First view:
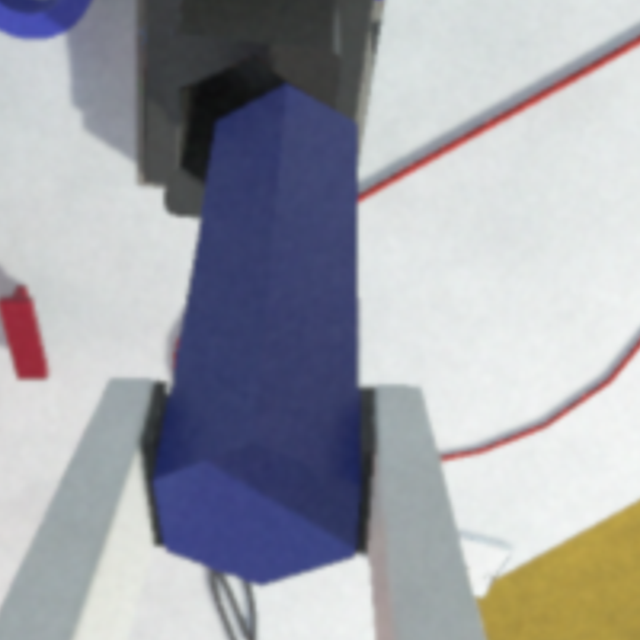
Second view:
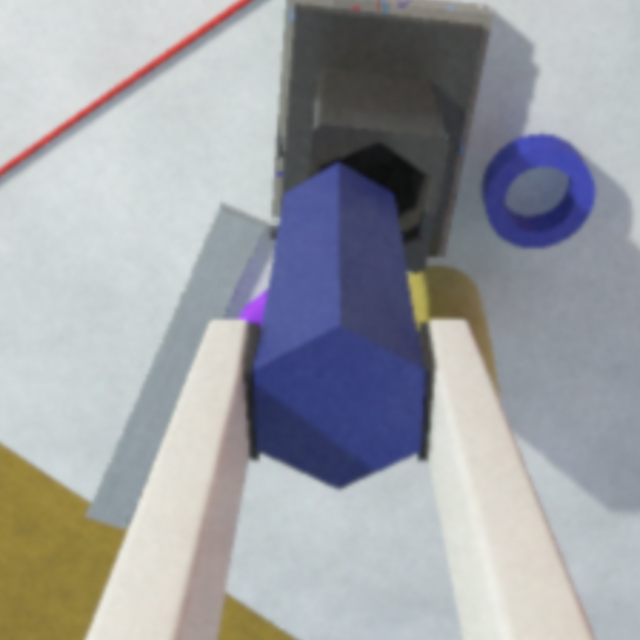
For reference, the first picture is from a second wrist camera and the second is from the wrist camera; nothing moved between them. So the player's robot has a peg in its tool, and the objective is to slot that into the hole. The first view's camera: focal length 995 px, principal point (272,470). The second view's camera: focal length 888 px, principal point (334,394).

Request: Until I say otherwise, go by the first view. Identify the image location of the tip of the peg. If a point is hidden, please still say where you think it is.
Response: (287,159)
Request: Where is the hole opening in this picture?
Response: (247,138)
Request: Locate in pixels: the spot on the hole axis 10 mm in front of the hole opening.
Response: (245,156)
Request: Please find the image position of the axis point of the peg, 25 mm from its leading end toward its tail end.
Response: (282,223)
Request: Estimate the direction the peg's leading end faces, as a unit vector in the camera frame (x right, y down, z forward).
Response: [0.05, -0.75, 0.66]
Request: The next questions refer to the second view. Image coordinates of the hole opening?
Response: (372,203)
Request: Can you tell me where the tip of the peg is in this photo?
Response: (338,224)
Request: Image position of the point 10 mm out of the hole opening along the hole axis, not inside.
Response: (372,217)
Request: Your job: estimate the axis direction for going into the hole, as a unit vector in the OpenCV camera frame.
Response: [0.02, -0.60, 0.80]
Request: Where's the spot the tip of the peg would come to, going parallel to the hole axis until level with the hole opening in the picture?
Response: (339,205)
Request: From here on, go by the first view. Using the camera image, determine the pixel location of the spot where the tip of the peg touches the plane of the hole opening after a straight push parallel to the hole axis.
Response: (289,135)
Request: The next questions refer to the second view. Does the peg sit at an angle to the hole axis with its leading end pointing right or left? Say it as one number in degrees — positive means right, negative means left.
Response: -1
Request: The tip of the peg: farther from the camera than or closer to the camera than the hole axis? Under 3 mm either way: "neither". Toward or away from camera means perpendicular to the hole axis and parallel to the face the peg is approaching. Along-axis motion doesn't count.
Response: neither
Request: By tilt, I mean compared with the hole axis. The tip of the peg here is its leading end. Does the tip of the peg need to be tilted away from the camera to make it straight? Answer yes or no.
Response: no
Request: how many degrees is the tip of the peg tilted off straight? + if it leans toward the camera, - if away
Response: -7°
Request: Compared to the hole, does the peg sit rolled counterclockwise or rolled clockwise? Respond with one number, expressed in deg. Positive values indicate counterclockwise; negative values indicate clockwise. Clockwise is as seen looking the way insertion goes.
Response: 6
